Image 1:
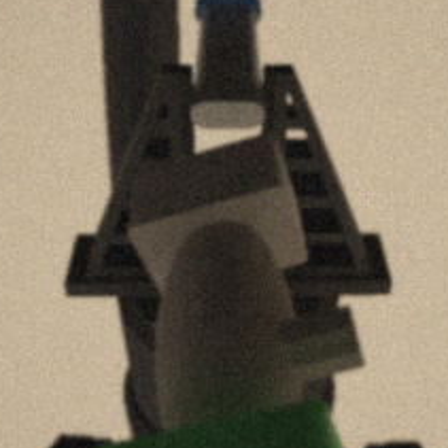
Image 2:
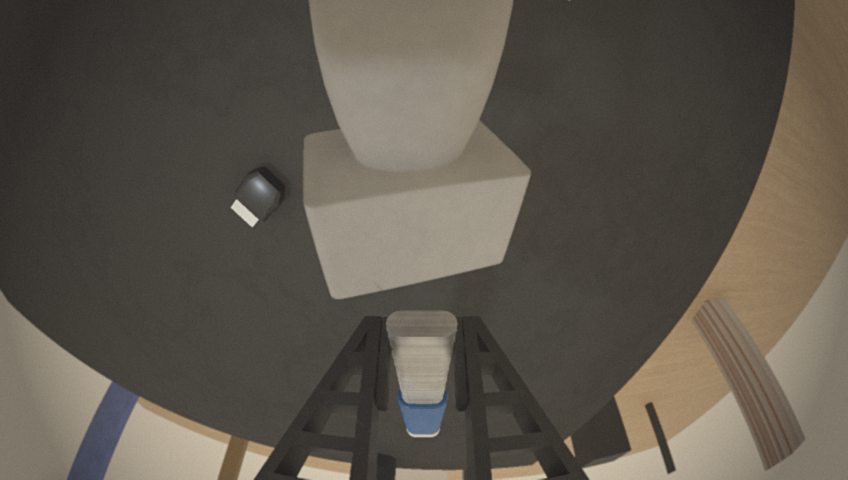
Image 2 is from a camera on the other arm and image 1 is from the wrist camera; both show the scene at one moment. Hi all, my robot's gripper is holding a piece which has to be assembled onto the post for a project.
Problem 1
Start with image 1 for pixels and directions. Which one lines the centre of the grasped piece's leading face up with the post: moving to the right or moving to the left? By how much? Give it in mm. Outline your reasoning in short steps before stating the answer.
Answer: Leading end at (216, 186), post at (227, 115)
Gap along the axis ≈ 26.7 mm
Pushed straight on, it lands at (218, 114)
Its miss has a component of 9.7 px to the left
Scale that way ≈ 4.58 px/mm
Offset = 9.7 / 4.58 = 2.1 mm
Answer: 2.1 mm right
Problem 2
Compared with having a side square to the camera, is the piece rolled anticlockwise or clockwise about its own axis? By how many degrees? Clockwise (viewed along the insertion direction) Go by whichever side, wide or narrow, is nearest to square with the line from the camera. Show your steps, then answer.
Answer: Across its leading end, its midline runs from (149, 206) to (285, 167)
Square to the camera, that would run from (144, 191) to (287, 182)
So it's rolled about 16° anticlockwise
Answer: 16° anticlockwise
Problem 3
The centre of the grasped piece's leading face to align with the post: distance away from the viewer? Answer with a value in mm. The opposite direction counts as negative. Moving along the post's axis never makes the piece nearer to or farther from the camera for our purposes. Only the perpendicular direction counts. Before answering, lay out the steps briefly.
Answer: Image 1: leading end at (216, 186), post at (227, 115)
Image 2: leading end at (407, 240), post at (421, 323)
Let g be the gap along the axis, d the offset away from image 1's camera, and s the offset to the right in image 1
s ≈ -2.1 mm
In image 1 it looks 13.2 mm out along the axis: 0.51 g + 0.86 d + 0.01 s = 13.2
In image 2 it looks 13.2 mm out along the axis: 0.48 g - 0.88 d - 0.03 s = 13.2
Solving: g = 26.6 mm, d = -0.4 mm
Answer: 0.4
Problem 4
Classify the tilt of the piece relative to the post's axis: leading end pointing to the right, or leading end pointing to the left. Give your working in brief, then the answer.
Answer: Leading end at (216, 186)
50 mm back along its center line: (231, 414)
If it were straight, that would be at (213, 415)
The difference has a component of 17.8 px to the right
At about 7.57 px/mm, that's 17.8 / 7.57 = 2.4 mm
Its rear end leans asin(2.4 / 50) = 3° that way, so its leading end points to the left
Answer: left
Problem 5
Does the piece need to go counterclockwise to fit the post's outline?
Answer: No
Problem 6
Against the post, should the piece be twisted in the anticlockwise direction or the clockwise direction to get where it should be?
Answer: clockwise
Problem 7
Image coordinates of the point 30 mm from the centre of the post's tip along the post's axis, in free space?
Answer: (227, 199)
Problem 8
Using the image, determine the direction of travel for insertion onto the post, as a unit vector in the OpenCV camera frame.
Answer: [-0.04, -0.68, 0.73]
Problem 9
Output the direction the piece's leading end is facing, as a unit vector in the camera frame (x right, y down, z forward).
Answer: [-0.08, -0.68, 0.73]
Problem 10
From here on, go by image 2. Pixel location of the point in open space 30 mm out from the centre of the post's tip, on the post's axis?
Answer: (420, 227)
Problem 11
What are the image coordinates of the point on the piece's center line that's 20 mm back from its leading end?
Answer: (410, 124)
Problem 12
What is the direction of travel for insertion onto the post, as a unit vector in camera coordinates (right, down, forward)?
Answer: [0.00, 0.70, 0.72]
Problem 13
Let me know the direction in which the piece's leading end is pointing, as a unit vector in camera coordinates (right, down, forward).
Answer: [-0.05, 0.70, 0.71]
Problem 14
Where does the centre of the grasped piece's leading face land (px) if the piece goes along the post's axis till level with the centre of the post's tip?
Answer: (412, 321)
